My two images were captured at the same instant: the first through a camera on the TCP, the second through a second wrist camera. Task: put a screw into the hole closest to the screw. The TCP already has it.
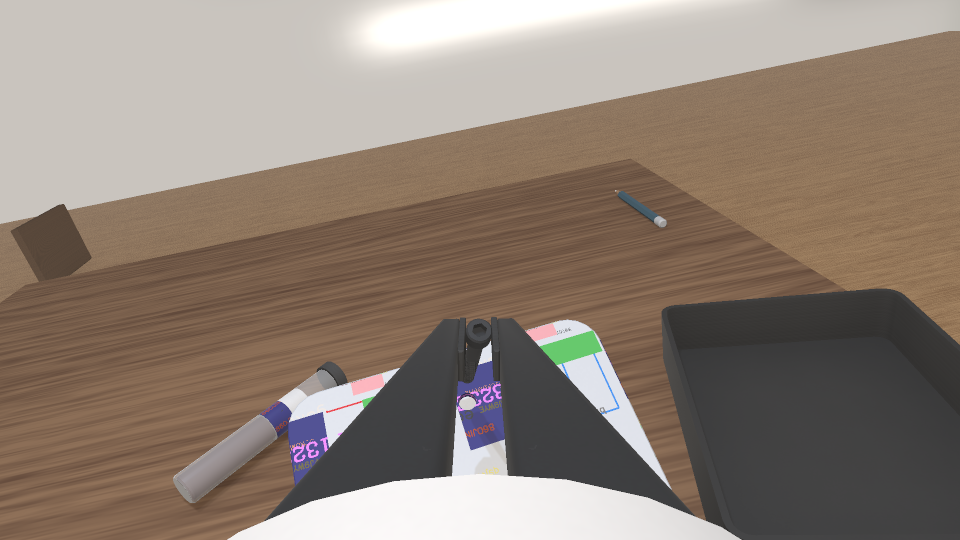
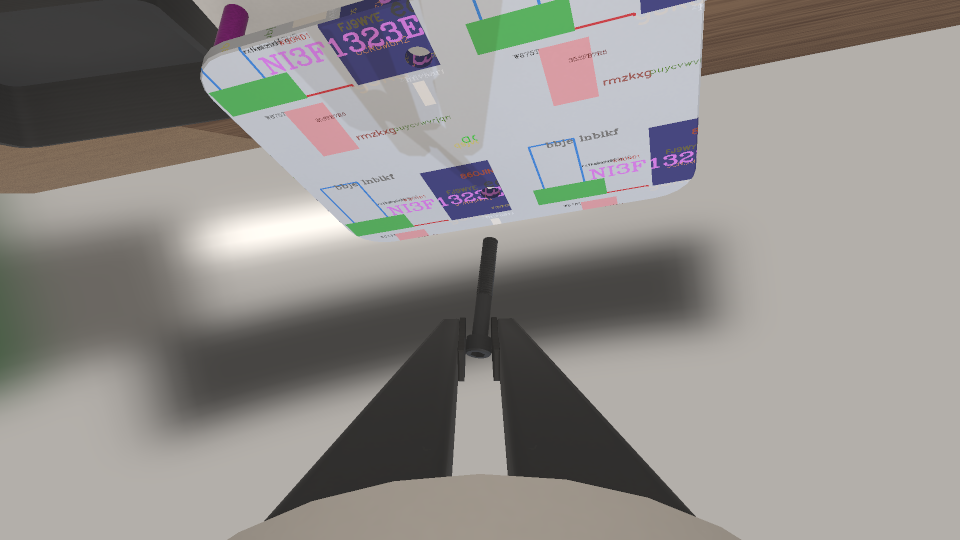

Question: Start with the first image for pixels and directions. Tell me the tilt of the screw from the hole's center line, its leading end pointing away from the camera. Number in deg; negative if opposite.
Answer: +2
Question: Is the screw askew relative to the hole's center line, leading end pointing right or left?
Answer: left
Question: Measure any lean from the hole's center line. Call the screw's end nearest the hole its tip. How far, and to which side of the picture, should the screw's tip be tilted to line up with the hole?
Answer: 6° to the right
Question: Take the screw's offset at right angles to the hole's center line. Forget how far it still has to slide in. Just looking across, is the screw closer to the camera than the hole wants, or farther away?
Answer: farther away
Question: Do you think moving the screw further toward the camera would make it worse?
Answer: No
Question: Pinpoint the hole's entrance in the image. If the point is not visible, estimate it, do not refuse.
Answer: (467, 401)
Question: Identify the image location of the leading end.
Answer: (467, 376)
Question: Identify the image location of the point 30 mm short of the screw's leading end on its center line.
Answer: (479, 331)
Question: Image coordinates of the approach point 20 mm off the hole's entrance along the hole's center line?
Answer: (465, 376)
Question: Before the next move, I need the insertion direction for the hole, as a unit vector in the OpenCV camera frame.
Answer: [0.00, 0.53, 0.85]
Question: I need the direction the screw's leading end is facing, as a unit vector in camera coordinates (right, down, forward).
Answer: [-0.11, 0.51, 0.85]
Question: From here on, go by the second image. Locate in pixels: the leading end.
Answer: (490, 240)
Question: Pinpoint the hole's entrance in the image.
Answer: (490, 192)
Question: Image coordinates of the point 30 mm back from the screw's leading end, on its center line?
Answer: (478, 351)
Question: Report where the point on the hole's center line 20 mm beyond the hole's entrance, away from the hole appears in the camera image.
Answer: (491, 260)
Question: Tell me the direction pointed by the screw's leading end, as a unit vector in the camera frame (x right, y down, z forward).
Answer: [0.10, -0.88, 0.46]
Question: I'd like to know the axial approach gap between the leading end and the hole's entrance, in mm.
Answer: 13 mm
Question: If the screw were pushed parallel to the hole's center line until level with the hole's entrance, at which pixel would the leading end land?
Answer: (489, 198)
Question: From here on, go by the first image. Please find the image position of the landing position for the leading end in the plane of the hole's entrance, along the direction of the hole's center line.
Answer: (468, 393)
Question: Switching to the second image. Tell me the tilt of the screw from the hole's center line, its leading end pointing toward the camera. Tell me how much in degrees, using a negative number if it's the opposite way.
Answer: -1
